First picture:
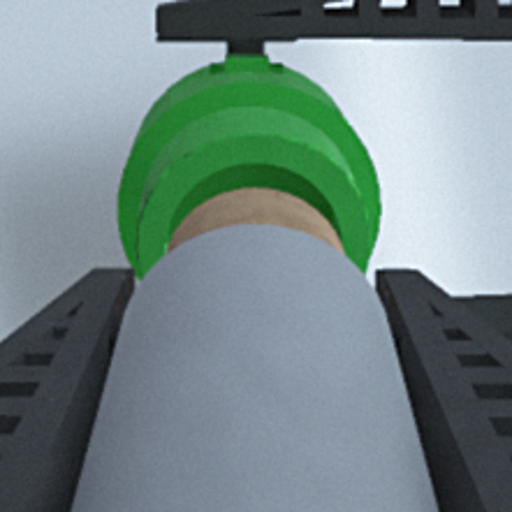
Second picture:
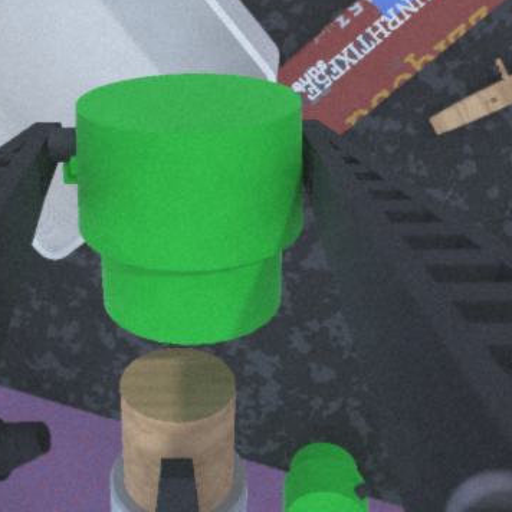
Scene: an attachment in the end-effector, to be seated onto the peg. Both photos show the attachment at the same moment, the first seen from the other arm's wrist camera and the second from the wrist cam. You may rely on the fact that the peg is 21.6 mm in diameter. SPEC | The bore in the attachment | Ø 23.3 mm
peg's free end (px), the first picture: (254, 277)
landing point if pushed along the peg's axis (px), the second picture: (192, 382)
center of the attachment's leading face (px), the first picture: (254, 248)
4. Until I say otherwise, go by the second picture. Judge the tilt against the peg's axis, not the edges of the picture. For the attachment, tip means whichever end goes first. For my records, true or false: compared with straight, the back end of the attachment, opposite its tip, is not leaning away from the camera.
False
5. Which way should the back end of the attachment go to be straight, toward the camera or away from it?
Toward the camera, by 2°.
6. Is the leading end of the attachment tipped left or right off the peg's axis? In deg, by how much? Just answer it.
right, 1 deg
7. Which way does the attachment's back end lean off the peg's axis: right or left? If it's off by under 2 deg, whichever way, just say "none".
none
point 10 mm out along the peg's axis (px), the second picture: (177, 337)
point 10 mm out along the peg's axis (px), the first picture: (254, 250)
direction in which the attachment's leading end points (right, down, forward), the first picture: [0.02, 0.38, -0.92]
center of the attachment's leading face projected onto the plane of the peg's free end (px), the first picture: (253, 298)
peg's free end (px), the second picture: (177, 382)
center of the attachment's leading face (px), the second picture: (191, 295)
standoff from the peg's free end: 18.7 mm
